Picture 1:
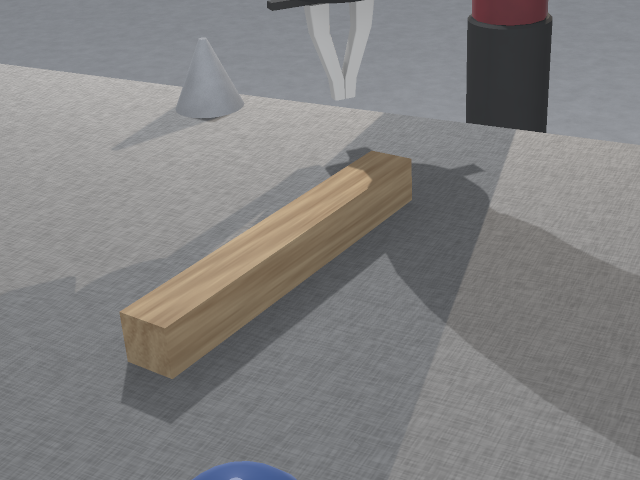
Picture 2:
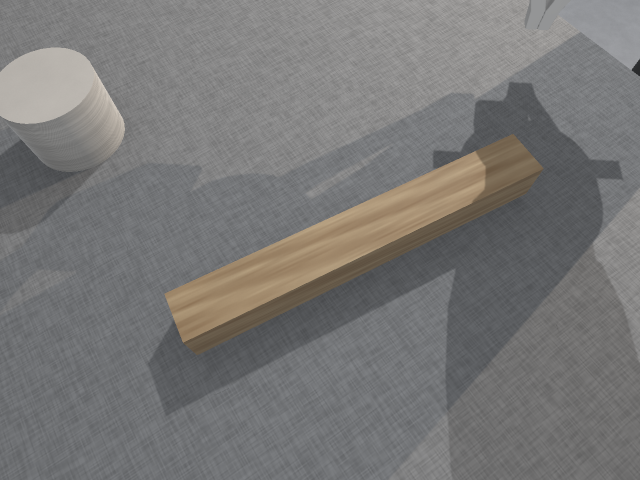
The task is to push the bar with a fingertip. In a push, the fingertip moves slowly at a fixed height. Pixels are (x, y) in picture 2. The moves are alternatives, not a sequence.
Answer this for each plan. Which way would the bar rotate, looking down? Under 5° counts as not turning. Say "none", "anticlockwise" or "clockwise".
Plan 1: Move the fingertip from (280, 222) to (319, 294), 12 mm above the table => anticlockwise
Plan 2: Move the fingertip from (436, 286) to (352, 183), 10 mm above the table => anticlockwise
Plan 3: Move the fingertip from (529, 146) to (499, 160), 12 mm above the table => none
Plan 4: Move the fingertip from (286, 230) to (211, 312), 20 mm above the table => anticlockwise
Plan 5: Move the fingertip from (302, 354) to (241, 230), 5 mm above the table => clockwise
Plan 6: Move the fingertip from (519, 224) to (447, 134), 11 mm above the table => anticlockwise
